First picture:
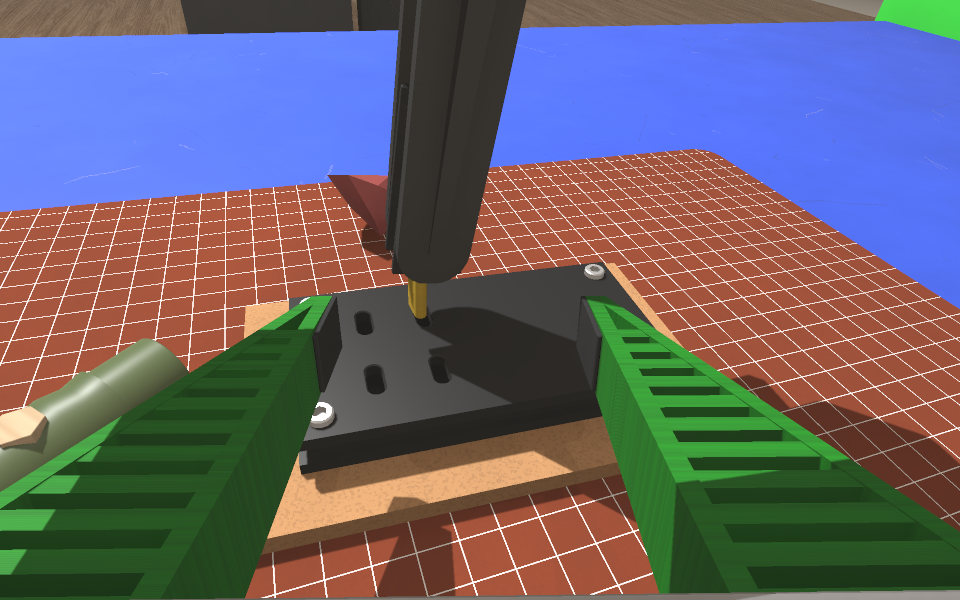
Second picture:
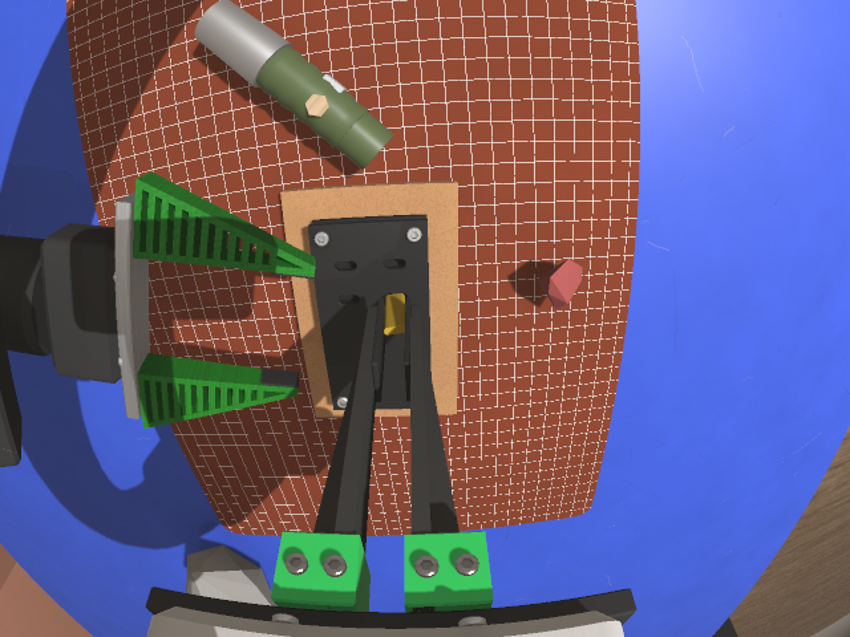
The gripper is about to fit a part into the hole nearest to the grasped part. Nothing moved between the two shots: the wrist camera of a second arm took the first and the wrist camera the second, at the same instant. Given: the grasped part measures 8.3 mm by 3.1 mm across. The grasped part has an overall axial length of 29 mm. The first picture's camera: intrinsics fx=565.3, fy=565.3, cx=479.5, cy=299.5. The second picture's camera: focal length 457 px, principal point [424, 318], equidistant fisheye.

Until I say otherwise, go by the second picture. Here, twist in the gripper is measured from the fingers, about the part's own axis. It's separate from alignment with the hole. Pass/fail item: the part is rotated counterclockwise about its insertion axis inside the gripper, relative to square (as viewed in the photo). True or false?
True
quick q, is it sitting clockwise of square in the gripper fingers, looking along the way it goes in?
no
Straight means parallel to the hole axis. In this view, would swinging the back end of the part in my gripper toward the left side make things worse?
No
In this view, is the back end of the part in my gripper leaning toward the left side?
No
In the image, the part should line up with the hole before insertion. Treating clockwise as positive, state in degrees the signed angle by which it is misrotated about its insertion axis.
-6.8°
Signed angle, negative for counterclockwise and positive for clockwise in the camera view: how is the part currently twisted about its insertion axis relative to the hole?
-6.8°
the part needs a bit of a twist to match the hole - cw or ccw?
cw
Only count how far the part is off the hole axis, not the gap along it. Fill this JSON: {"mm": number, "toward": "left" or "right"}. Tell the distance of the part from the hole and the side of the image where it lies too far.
{"mm": 0.7, "toward": "left"}
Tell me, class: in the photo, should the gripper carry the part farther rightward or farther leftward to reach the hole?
It should carry it farther rightward.
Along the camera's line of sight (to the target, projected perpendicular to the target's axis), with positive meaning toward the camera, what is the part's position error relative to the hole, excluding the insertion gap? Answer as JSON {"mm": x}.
{"mm": 1.4}
